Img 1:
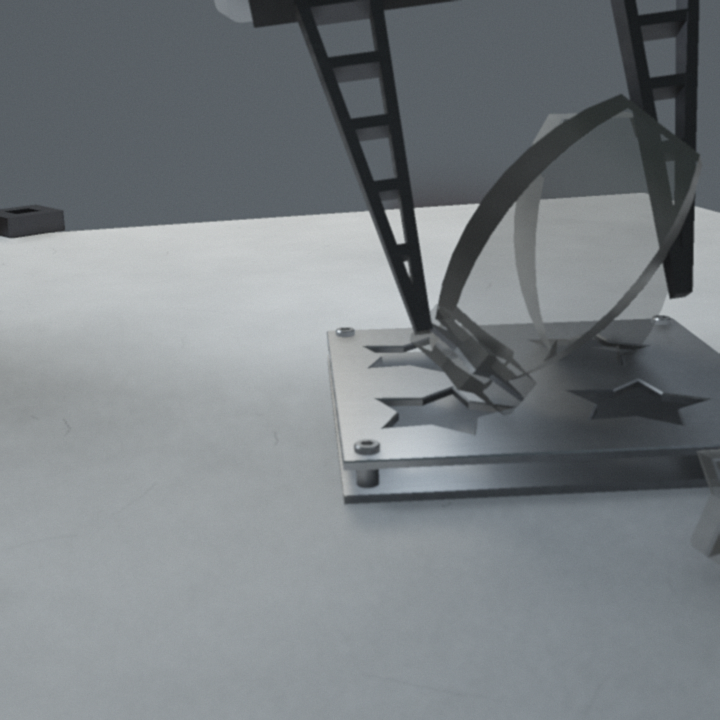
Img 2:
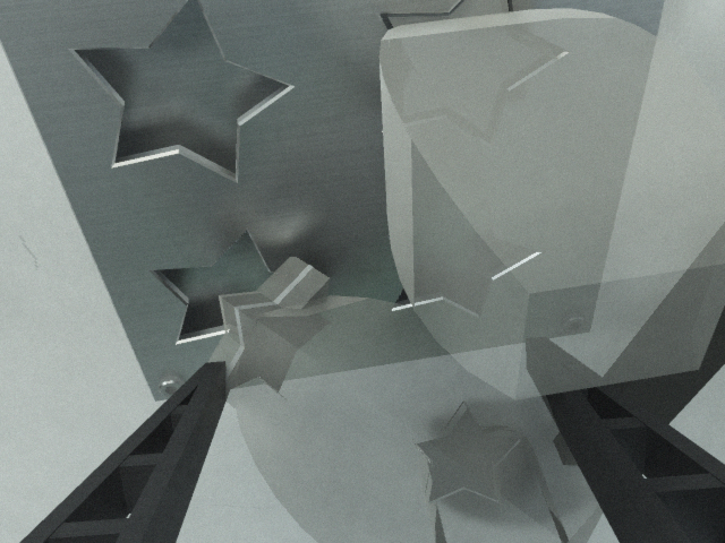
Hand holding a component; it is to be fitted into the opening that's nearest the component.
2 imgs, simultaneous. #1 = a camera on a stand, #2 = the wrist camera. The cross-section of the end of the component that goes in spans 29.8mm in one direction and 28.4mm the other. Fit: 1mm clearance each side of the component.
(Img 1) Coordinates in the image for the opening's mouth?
(439, 410)
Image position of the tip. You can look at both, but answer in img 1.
(457, 373)
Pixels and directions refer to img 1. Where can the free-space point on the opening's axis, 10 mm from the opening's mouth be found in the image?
(439, 369)
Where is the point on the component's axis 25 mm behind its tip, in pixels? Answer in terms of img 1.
(526, 292)
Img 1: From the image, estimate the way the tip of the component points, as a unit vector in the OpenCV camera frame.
[-0.61, 0.75, 0.23]
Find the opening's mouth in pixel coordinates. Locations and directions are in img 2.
(235, 298)
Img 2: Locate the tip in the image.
(256, 323)
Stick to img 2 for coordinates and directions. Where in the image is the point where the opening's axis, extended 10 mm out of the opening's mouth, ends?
(235, 332)
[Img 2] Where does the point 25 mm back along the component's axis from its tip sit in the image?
(347, 389)
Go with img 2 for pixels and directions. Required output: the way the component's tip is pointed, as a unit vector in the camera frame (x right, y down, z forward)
[-0.75, -0.45, 0.49]
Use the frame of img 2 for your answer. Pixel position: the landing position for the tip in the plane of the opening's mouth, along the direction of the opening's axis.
(255, 293)
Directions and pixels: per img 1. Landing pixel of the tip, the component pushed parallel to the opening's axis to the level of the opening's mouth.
(457, 408)
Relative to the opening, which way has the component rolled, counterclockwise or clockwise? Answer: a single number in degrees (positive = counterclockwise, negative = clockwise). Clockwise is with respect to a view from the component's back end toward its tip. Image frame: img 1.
-28
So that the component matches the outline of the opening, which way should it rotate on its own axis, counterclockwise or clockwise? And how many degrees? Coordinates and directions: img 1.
28° counterclockwise
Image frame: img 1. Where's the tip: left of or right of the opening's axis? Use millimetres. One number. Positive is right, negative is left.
4.1
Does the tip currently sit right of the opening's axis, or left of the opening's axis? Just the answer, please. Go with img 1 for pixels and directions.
right
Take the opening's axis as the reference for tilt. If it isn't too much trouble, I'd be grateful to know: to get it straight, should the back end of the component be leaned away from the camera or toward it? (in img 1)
Toward
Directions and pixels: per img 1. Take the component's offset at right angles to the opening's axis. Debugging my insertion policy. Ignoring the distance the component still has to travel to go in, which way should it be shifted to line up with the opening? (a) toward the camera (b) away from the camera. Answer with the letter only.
a
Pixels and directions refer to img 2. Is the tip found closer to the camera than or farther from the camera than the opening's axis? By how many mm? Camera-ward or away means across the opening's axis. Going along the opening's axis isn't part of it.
1.2 mm closer
